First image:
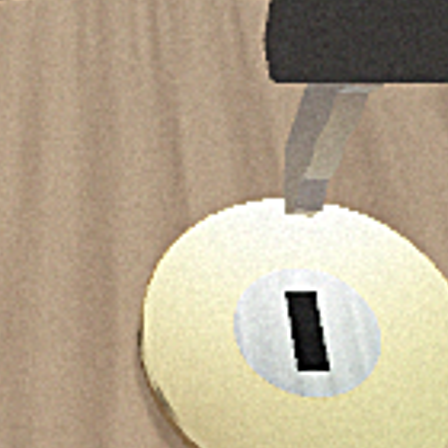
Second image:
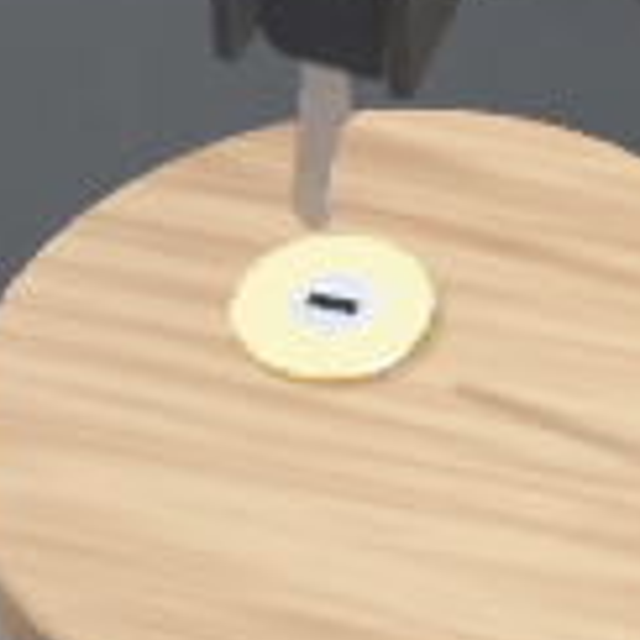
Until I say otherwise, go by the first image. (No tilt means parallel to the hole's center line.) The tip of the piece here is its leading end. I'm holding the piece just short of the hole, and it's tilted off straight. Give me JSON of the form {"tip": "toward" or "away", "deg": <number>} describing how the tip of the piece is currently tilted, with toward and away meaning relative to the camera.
{"tip": "away", "deg": 6}
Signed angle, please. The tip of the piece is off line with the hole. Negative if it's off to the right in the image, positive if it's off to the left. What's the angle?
6°
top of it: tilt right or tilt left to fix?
left
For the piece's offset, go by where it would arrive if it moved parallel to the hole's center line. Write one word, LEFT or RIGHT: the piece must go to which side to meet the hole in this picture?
RIGHT
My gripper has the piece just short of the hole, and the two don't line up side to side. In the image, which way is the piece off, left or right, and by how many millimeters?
Left, 2.9 mm
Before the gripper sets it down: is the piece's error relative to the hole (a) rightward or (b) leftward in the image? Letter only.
b
